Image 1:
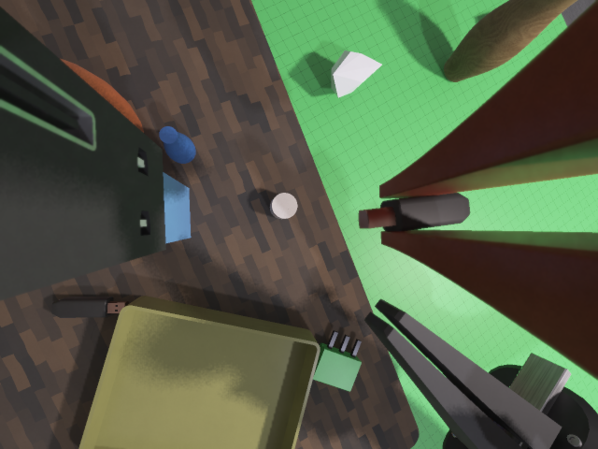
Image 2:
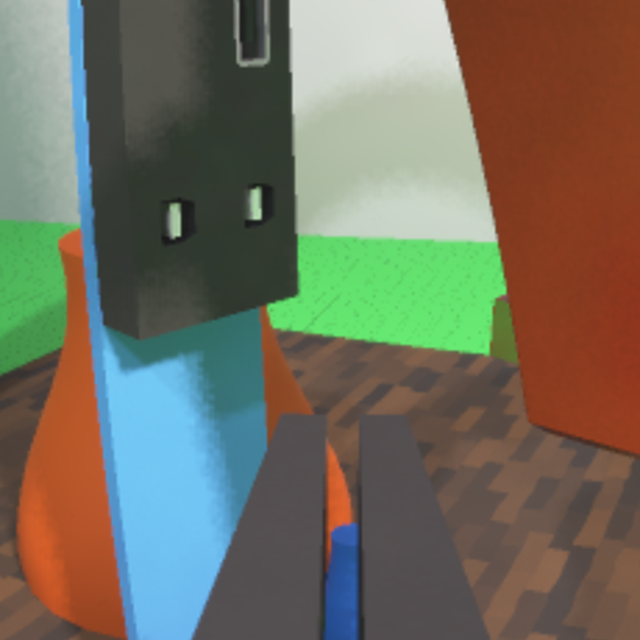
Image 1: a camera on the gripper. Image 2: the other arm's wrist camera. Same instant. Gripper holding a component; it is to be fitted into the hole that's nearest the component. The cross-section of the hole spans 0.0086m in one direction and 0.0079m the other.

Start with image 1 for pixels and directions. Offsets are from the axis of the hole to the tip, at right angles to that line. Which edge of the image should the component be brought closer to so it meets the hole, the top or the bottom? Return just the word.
top
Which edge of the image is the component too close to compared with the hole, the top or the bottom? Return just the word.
bottom
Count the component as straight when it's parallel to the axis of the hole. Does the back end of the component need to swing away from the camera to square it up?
No
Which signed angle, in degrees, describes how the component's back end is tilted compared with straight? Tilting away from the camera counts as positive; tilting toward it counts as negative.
+4°
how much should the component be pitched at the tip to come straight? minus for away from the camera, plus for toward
-4°
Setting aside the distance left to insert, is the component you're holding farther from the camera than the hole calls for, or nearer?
Farther
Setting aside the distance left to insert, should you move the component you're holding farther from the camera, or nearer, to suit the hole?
Nearer
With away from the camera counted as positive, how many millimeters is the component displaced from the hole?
3 mm
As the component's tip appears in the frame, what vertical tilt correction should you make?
Tip tilted up
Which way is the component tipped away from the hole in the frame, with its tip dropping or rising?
dropping
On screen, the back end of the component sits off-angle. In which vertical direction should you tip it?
Down
